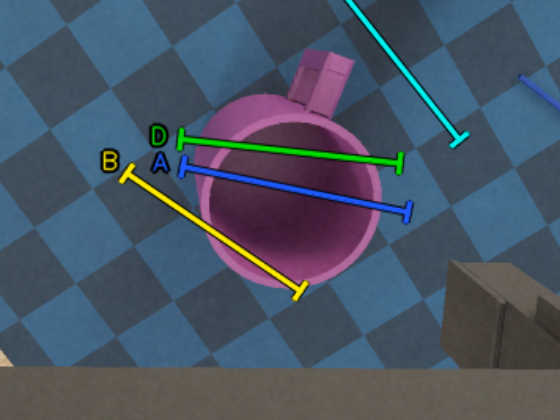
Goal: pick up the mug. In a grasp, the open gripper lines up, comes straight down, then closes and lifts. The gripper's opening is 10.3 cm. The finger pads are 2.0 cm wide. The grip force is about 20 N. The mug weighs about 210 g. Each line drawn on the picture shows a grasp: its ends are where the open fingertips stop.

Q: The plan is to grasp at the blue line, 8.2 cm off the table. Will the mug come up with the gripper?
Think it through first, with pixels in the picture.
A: Open fingertips: (183, 166) and (407, 212)
Way in: clear.
The fingers overlap it by 0.4 cm from their tips.
Width at the pads: 7.9 cm
Once gripped, the pads press on it head-on.
Weight: about 210 g
Center of mass: (277, 167), 0.8 cm horizontally from the middle of where it's gripped
The pads can hold that.
Answer: Yes
